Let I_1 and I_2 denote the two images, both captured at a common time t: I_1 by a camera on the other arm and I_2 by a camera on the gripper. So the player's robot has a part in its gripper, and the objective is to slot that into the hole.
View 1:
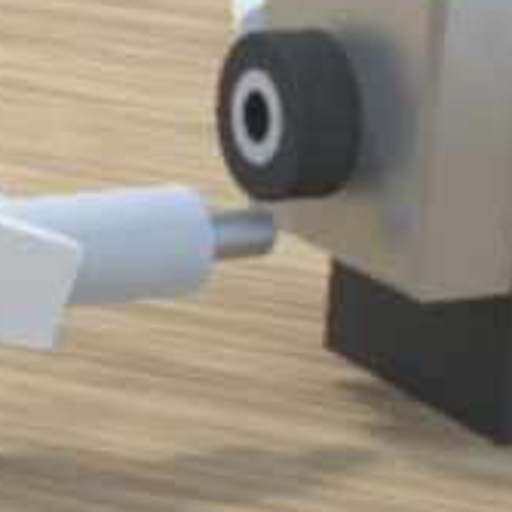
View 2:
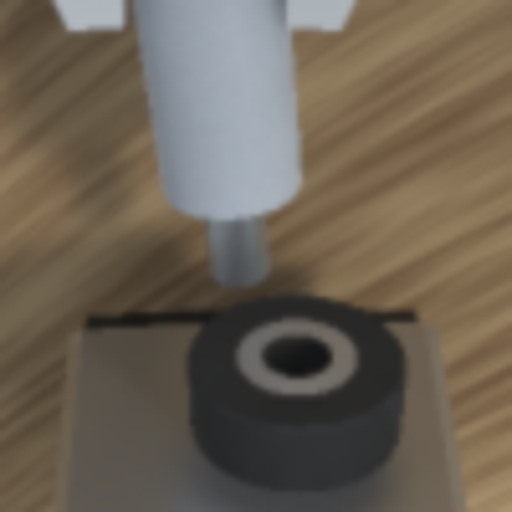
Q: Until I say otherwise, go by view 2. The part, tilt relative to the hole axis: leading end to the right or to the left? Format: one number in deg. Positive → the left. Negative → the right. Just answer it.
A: -3

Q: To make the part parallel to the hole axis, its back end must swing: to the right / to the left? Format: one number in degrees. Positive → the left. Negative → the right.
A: -3

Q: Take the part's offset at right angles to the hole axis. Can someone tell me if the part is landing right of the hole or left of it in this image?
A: It's landing left of it.

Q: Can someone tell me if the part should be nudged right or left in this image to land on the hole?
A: It should be nudged right.

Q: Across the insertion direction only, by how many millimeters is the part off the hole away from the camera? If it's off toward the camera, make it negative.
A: +12 mm
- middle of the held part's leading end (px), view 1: (267, 231)
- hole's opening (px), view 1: (256, 117)
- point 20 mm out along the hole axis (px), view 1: (96, 127)
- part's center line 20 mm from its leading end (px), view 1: (112, 247)
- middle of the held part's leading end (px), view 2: (241, 276)
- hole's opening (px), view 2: (297, 356)
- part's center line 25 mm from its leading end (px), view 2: (216, 49)
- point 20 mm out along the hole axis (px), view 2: (299, 170)
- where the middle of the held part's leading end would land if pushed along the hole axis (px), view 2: (241, 278)
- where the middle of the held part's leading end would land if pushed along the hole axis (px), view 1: (269, 231)

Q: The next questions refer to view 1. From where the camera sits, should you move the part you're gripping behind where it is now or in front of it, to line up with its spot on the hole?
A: Behind

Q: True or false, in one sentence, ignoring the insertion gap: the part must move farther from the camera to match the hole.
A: True, it must move farther from the camera.
